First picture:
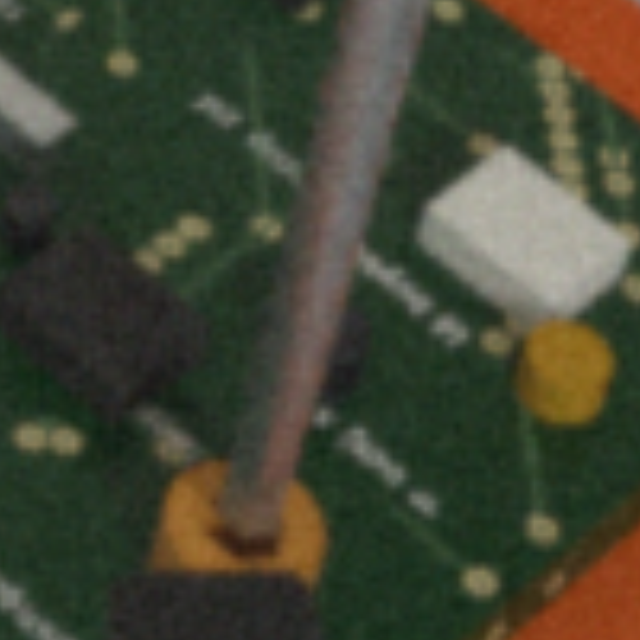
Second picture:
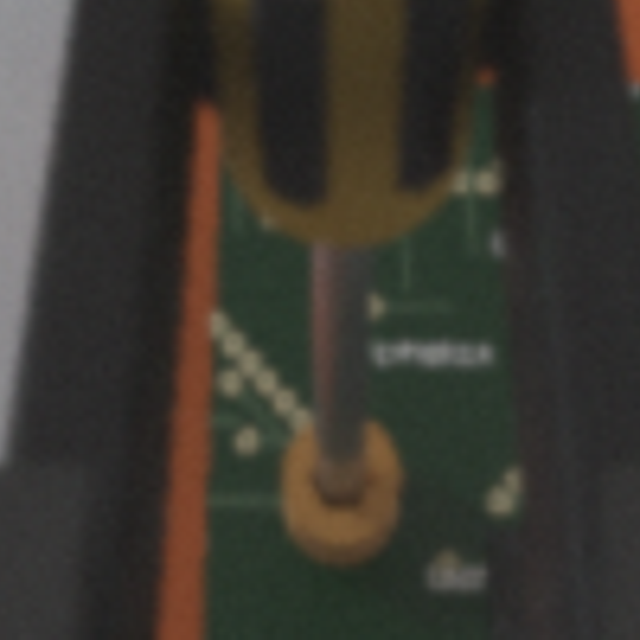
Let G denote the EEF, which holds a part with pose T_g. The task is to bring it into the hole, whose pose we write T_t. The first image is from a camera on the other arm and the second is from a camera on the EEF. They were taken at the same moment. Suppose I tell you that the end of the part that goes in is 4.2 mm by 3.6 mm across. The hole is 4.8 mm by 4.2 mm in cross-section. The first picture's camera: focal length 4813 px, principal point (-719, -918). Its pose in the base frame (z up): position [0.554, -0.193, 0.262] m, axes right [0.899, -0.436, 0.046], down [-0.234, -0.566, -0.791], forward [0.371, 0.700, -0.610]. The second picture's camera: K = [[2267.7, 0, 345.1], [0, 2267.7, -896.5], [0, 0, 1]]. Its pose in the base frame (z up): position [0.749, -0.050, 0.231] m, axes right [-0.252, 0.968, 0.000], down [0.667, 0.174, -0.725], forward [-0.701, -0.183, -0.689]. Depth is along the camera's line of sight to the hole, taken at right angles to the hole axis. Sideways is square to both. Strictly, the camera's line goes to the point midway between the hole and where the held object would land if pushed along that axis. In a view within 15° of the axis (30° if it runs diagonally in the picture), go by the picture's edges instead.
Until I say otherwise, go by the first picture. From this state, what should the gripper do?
It's lined up and straight, so slide it straight in.
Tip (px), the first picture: (248, 512)
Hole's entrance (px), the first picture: (244, 525)
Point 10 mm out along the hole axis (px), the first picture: (273, 422)
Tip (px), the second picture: (341, 472)
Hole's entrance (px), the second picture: (341, 477)
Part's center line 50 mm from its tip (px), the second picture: (343, 240)
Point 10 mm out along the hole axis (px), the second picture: (341, 438)
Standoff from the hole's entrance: 1.3 mm
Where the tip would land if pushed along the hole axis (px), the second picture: (341, 477)
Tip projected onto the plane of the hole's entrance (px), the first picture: (244, 525)
